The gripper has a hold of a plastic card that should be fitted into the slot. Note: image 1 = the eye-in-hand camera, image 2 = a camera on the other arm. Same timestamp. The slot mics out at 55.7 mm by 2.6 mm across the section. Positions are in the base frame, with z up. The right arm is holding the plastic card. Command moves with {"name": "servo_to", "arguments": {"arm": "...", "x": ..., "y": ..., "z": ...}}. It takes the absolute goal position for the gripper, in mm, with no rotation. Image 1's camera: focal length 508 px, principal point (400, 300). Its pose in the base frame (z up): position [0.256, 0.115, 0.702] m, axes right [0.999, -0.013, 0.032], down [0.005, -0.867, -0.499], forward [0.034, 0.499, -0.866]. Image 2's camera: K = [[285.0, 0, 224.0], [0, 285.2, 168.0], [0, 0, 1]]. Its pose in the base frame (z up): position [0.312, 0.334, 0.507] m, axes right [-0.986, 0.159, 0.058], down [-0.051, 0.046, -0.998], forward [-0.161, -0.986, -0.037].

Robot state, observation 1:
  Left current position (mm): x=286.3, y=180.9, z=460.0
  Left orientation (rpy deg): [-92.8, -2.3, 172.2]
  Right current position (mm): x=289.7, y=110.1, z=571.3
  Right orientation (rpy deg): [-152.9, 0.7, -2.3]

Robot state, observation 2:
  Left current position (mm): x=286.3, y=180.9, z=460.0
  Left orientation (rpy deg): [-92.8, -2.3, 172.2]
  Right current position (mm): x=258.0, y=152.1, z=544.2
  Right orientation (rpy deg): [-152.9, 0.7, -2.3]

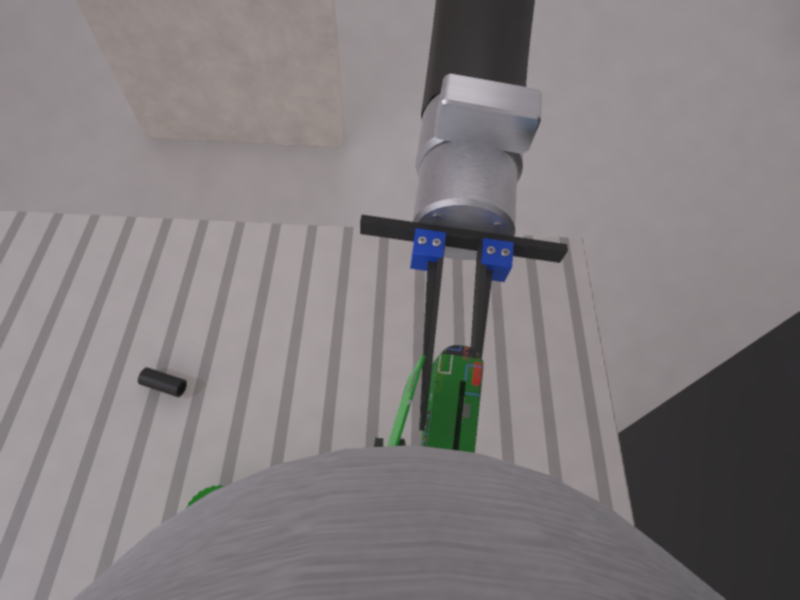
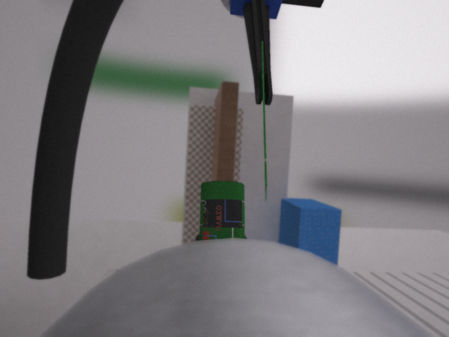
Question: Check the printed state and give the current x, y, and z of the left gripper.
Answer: x=286.3, y=180.9, z=460.0
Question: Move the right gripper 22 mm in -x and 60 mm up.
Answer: {"name": "servo_to", "arguments": {"arm": "right", "x": 236.0, "y": 152.1, "z": 604.2}}
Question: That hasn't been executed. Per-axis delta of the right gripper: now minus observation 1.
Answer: x=-31.7, y=42.0, z=-27.1
